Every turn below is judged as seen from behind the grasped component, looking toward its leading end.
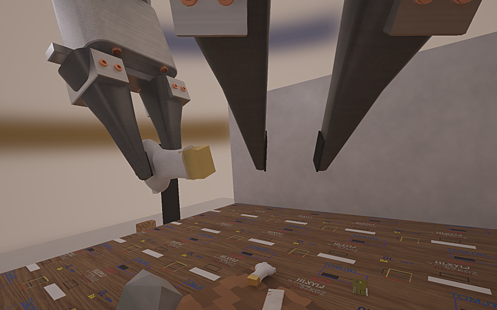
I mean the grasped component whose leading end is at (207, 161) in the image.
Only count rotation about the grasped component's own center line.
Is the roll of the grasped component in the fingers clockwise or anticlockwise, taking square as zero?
clockwise
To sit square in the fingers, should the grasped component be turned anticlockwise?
yes
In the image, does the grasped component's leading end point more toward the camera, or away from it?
toward
